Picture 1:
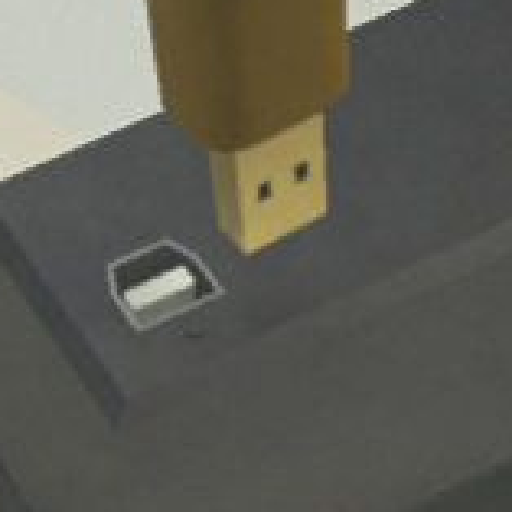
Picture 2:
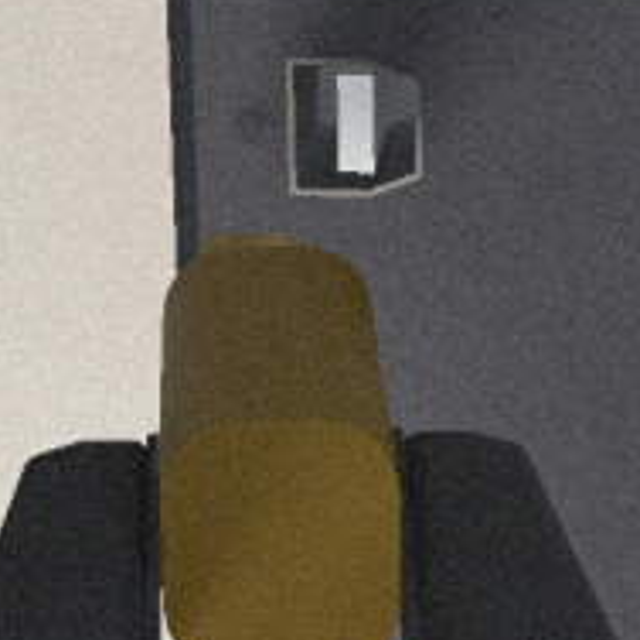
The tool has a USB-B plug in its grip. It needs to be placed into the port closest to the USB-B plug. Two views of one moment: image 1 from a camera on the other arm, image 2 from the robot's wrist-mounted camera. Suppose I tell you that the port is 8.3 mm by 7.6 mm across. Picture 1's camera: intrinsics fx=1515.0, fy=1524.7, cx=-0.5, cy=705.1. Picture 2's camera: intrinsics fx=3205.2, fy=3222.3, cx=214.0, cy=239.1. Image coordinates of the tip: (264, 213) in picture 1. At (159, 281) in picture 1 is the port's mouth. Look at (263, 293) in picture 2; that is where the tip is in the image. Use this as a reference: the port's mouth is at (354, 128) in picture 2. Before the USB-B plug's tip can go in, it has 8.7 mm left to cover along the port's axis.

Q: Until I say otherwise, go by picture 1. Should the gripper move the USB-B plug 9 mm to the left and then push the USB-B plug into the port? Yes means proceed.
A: No. Swing the USB-B plug's tail end 9.0° to the right and 5.2° nearer to the camera, pivoting on its tip. Then make that move, and slide it straight in.
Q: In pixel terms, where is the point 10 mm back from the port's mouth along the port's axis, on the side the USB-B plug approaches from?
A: (161, 201)
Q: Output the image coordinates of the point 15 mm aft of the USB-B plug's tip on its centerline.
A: (250, 62)
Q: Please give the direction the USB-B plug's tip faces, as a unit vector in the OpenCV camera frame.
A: [0.22, 0.53, 0.82]
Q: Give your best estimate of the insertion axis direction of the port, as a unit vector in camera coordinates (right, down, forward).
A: [0.07, 0.45, 0.89]
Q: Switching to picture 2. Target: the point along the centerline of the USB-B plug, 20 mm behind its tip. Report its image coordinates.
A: (271, 407)
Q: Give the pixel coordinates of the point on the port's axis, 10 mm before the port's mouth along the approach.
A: (335, 185)
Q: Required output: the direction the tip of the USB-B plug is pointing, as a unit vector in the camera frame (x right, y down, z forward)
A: [-0.01, -0.30, 0.96]
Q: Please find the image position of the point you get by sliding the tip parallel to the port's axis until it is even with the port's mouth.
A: (282, 240)
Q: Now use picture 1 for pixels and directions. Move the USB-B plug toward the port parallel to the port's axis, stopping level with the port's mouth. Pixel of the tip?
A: (256, 283)
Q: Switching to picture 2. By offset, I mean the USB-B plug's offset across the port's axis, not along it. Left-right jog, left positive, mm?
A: -2 mm
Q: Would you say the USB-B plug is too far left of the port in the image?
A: Yes
